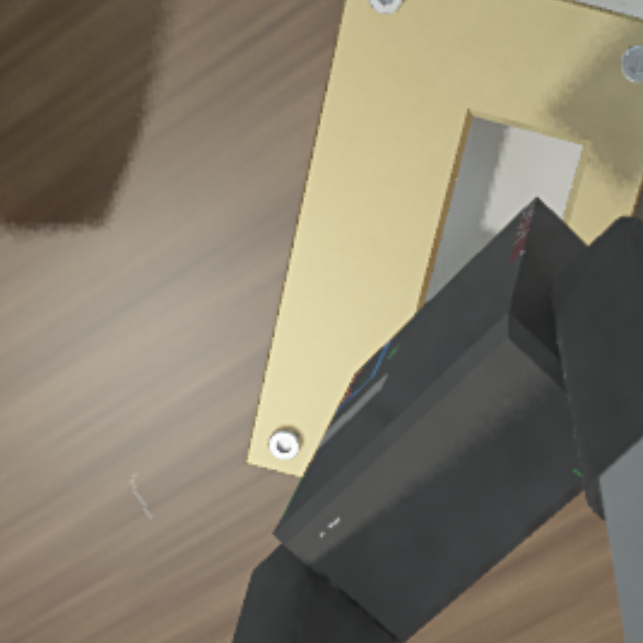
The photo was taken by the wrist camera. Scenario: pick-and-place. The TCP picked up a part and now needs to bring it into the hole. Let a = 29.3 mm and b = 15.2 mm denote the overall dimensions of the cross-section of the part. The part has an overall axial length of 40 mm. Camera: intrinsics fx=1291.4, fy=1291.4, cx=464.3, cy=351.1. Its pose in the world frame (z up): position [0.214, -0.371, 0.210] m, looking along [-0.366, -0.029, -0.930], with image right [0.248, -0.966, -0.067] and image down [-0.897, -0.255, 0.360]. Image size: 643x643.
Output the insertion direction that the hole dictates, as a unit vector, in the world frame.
[0.00, 0.00, -1.00]

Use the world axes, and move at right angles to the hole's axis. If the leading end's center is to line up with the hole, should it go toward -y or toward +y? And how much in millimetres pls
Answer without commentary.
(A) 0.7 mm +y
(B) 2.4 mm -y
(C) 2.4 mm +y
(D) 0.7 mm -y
A

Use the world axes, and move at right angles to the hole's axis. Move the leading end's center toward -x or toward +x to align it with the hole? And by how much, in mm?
-x, 1.1 mm

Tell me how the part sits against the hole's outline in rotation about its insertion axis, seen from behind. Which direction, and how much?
Clockwise, 29 degrees

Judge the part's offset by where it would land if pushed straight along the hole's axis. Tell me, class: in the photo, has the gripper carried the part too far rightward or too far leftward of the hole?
It has carried it too far rightward.

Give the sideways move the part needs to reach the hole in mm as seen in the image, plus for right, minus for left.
-0.9 mm

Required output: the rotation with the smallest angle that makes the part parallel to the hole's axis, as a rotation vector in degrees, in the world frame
[2, 1, 0]

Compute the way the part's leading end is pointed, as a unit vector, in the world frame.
[0.01, -0.04, -1.00]

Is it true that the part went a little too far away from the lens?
No

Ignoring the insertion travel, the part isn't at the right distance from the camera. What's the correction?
Move it farther from the camera.

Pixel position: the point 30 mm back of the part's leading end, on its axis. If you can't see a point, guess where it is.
x=462, y=445

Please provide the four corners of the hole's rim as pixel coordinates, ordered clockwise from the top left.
x=472, y=117, x=583, y=146, x=526, y=341, x=421, y=314

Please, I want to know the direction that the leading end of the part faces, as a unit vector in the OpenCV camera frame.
[0.11, -0.36, 0.93]

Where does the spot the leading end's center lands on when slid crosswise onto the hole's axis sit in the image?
x=484, y=337

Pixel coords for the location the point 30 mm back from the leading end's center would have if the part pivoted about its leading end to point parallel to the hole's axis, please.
x=477, y=446

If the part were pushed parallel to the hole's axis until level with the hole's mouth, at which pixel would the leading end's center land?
x=507, y=227
